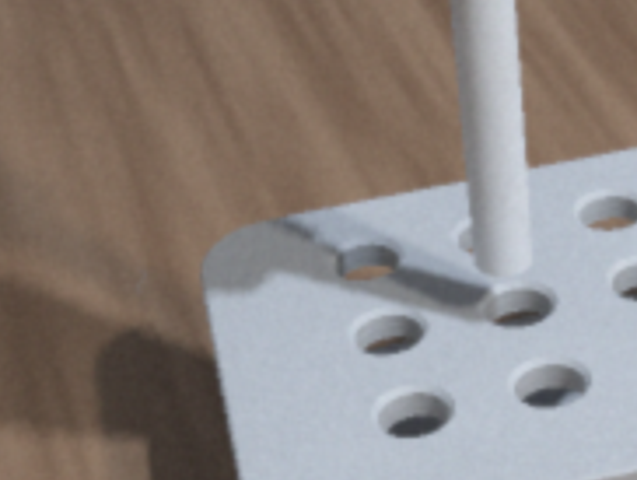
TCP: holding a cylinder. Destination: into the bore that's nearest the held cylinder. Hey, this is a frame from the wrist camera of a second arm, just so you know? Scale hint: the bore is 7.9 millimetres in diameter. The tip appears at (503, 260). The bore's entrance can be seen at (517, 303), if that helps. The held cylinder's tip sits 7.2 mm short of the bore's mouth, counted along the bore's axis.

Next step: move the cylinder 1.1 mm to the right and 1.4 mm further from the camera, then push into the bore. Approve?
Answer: Yes. It's already straight, so go ahead.
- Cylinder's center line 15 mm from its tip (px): (493, 144)
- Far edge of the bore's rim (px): (515, 284)
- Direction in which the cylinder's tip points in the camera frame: [0.04, 0.77, 0.64]
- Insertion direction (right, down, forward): [0.06, 0.76, 0.64]
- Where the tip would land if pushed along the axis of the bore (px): (509, 311)
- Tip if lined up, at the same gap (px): (512, 252)
